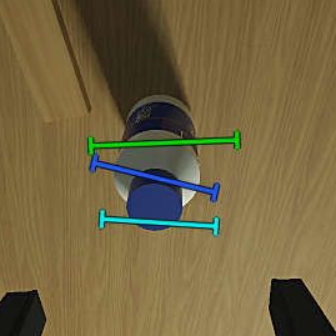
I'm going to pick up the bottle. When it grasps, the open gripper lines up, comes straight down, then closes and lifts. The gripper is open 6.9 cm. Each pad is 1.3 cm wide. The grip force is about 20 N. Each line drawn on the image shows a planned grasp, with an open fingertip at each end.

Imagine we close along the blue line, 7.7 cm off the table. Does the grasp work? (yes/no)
yes
